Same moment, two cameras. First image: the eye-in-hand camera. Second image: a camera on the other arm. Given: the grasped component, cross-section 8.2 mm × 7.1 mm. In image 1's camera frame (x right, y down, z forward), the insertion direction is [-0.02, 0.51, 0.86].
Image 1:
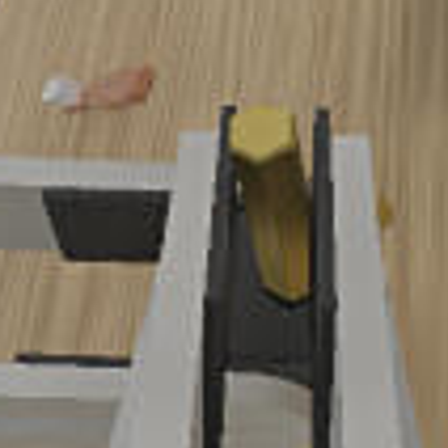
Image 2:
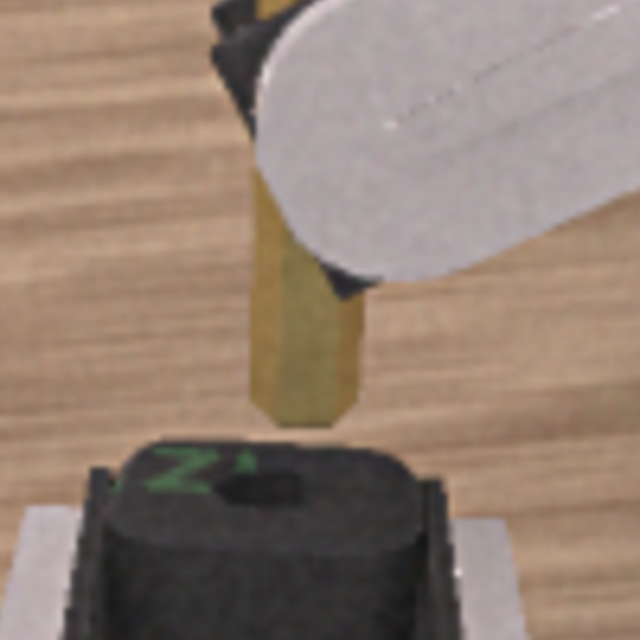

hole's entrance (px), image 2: (269, 481)
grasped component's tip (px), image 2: (303, 406)
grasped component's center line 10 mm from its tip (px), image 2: (308, 285)
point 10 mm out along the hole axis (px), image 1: (294, 244)
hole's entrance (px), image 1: (292, 279)
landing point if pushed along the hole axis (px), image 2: (300, 481)
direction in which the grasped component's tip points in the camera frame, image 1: [0.10, 0.51, 0.85]
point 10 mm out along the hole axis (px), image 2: (273, 356)
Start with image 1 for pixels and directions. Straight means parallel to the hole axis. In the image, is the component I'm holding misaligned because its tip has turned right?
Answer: Yes
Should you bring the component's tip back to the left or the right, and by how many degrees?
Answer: The left, 7°
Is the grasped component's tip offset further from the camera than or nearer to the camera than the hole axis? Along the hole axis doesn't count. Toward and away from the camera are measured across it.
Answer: nearer
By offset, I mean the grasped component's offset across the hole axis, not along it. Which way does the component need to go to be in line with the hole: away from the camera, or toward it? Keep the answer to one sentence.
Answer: It needs to go away from the camera.
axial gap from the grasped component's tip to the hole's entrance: 0.61 cm
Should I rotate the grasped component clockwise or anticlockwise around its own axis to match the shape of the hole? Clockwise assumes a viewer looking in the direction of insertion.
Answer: clockwise
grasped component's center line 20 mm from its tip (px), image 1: (276, 197)
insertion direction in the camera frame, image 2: [-0.04, 0.89, 0.46]
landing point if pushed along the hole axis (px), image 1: (291, 295)
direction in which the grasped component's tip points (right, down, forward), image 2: [-0.05, 0.82, 0.56]
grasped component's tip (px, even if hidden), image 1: (293, 274)
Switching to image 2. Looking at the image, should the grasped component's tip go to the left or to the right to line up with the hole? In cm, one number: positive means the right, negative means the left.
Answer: -0.23
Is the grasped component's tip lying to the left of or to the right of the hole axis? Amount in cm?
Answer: 0.23 cm right
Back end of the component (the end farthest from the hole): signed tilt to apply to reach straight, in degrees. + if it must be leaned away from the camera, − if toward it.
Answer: 7°
